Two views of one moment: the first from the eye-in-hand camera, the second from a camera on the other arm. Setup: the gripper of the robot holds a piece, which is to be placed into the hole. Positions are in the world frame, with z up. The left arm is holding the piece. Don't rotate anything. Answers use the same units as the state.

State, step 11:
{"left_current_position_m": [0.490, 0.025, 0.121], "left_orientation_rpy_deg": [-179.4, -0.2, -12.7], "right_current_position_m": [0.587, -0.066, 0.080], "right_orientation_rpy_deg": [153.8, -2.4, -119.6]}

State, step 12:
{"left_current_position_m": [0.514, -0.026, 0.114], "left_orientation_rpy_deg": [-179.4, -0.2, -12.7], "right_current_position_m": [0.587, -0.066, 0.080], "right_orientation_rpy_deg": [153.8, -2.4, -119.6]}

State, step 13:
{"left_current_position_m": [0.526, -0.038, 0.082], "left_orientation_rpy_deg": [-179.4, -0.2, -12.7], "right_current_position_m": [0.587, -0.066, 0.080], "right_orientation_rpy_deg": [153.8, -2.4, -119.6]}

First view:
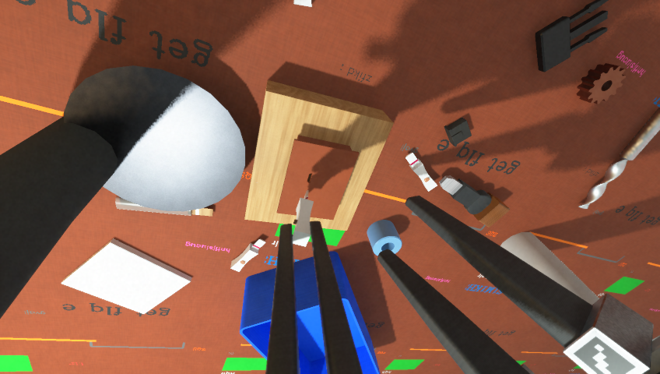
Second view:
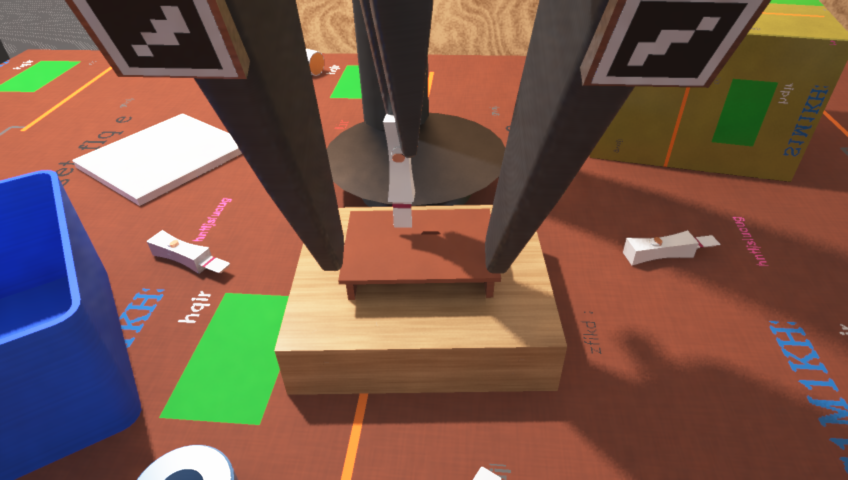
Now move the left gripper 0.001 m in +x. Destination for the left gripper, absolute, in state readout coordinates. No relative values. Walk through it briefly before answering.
Now at [0.526, -0.038, 0.082]
Move by [0.001, 0.000, 0.000]
x: 0.526 + 0.001 = 0.527
y: -0.038 + 0.000 = -0.038
z: 0.082 + 0.000 = 0.082
=> [0.527, -0.038, 0.082]
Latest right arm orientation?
[153.8, -2.4, -119.6]
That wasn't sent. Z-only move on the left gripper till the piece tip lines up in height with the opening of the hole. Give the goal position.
[0.526, -0.038, 0.078]
